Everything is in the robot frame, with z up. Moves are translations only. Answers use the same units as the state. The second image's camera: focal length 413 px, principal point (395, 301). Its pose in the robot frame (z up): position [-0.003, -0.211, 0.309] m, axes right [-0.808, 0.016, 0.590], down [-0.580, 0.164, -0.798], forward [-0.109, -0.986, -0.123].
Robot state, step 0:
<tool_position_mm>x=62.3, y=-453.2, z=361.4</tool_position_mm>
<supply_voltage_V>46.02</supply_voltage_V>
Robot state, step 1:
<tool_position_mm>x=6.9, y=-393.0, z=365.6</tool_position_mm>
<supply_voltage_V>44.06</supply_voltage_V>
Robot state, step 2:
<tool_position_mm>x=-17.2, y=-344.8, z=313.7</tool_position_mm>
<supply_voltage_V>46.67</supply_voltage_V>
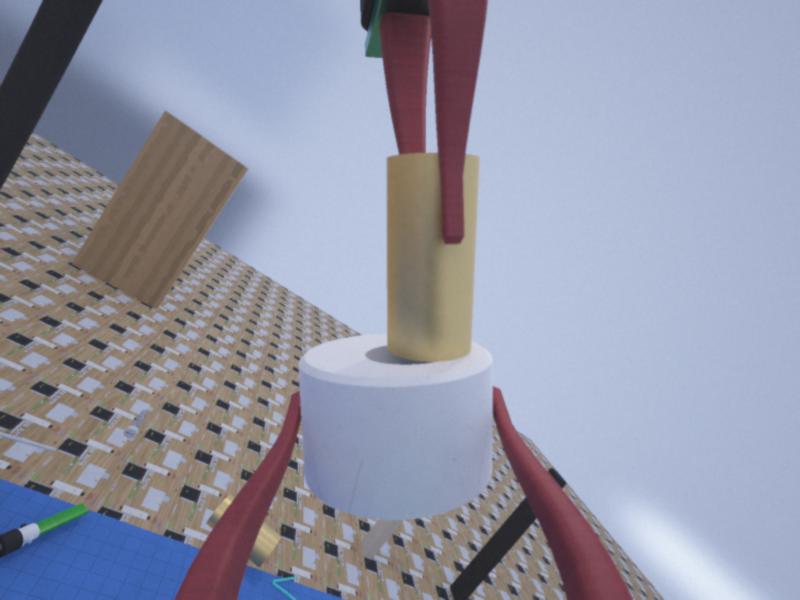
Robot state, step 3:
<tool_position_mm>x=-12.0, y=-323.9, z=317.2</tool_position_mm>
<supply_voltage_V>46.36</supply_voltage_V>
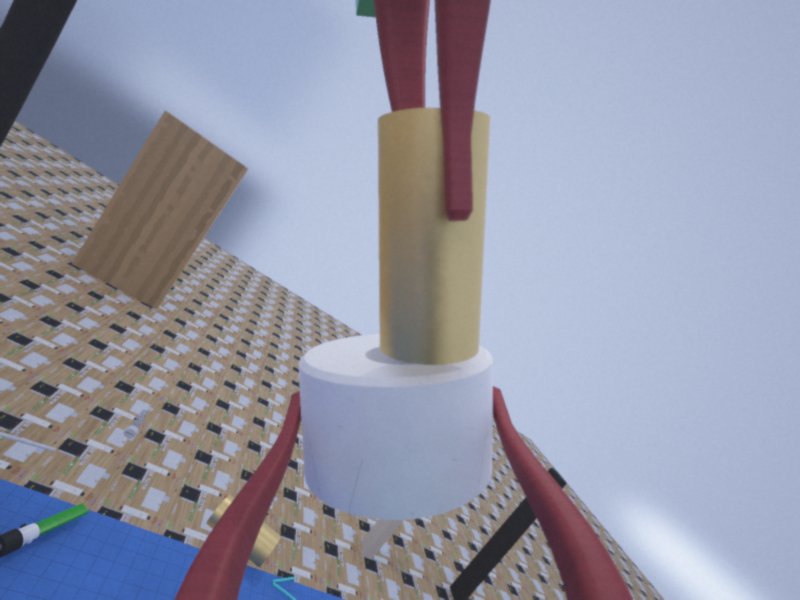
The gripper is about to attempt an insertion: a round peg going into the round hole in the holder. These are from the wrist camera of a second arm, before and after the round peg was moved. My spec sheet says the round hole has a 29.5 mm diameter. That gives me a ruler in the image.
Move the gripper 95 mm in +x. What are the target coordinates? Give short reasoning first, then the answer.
Now at x=-12.0, y=-323.9, z=317.2
Move by x=95.0, y=0.0, z=0.0
x: -12.0 + 95.0 = 83.0
y: -323.9 + 0.0 = -323.9
z: 317.2 + 0.0 = 317.2
Answer: x=83.0, y=-323.9, z=317.2
